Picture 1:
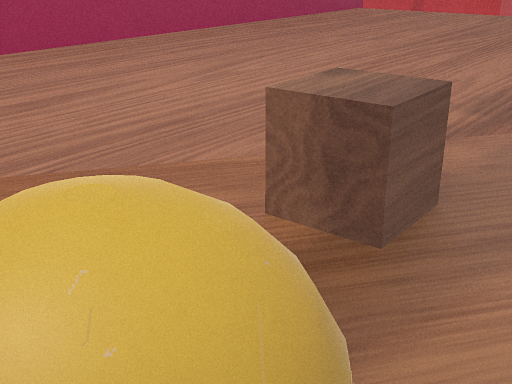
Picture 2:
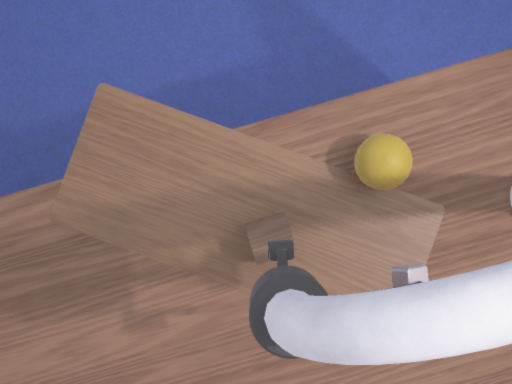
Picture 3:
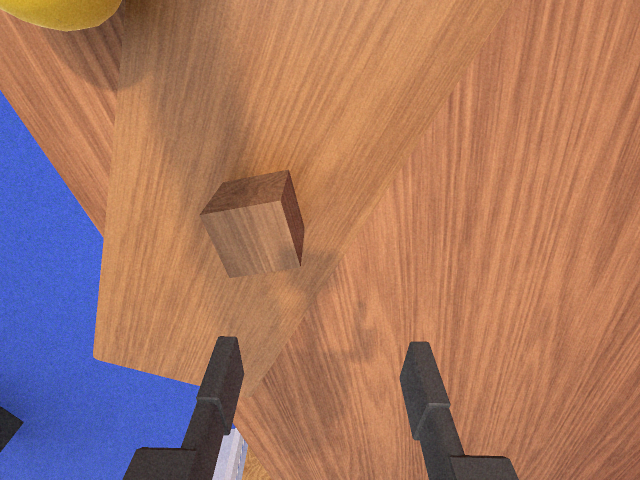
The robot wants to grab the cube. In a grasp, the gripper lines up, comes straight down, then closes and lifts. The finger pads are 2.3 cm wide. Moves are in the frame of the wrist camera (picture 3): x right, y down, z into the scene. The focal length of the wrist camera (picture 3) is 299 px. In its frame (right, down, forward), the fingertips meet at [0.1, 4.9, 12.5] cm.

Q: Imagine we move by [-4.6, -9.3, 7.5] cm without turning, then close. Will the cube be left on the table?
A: Yes.

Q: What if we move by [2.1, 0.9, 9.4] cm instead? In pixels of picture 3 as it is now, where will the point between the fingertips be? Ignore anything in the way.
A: [350, 319]

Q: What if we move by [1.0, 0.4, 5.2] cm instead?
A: [338, 329]

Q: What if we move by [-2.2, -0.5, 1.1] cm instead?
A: [273, 338]

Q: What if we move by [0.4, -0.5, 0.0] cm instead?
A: [333, 346]
